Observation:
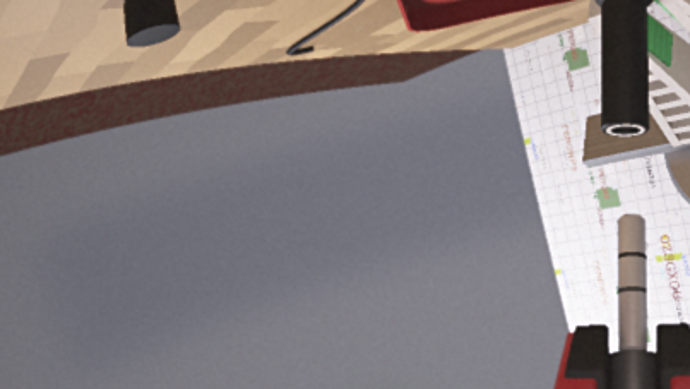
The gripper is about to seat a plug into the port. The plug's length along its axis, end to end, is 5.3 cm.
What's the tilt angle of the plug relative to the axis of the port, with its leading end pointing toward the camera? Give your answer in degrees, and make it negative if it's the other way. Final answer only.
-10
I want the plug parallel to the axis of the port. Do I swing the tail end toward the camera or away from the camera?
Away
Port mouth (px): (625, 130)
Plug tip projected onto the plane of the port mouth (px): (630, 133)
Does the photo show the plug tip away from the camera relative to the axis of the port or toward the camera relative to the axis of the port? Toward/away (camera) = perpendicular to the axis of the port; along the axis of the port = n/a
Away
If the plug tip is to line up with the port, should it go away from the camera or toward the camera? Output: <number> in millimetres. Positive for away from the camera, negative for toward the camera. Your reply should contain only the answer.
-2.3
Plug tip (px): (631, 216)
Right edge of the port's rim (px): (640, 130)
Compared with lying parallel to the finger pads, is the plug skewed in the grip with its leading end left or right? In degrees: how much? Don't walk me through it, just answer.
0°
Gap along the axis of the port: 19.0 mm
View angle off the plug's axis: 69°
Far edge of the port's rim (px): (625, 134)
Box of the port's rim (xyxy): [610, 125, 640, 134]
